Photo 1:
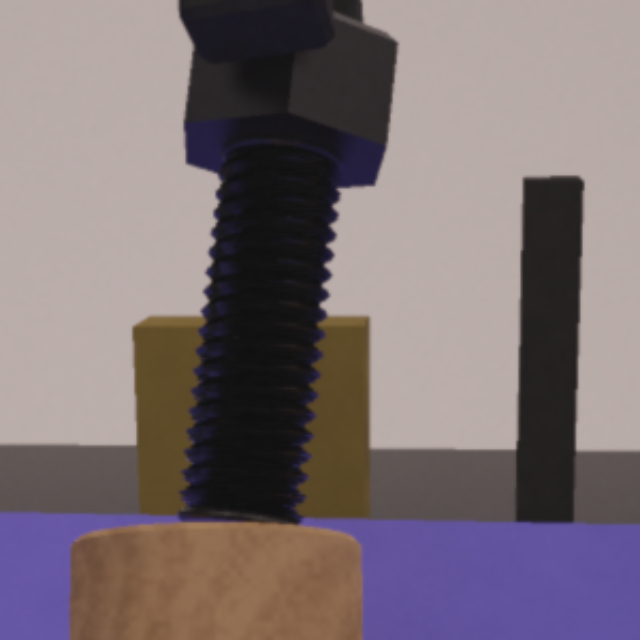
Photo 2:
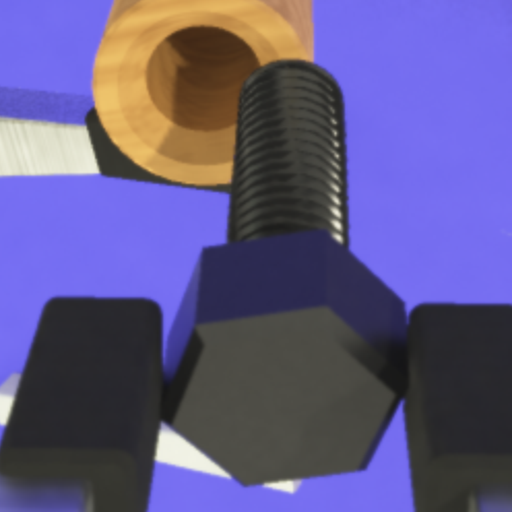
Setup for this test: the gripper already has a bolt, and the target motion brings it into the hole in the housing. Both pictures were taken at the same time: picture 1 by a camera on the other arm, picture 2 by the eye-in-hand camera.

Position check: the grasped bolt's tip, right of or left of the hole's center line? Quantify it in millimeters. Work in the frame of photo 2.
Right, 7 mm
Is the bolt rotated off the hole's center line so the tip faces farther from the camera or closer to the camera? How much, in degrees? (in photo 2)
Closer, 7 degrees
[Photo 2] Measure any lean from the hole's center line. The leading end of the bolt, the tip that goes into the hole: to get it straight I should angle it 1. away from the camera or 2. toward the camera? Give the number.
1
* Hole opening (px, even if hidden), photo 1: (216, 541)
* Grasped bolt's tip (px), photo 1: (238, 527)
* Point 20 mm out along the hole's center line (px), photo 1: (216, 203)
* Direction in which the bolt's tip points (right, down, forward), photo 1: [-0.12, 0.98, -0.13]
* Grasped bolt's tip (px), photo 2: (291, 101)
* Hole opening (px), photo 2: (202, 90)
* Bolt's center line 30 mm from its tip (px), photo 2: (283, 395)
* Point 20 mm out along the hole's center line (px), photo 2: (181, 229)
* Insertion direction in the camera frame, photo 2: [-0.01, -0.41, 0.91]
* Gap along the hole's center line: 2 mm
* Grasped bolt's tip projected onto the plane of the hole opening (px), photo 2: (291, 91)
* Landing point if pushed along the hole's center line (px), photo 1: (238, 555)
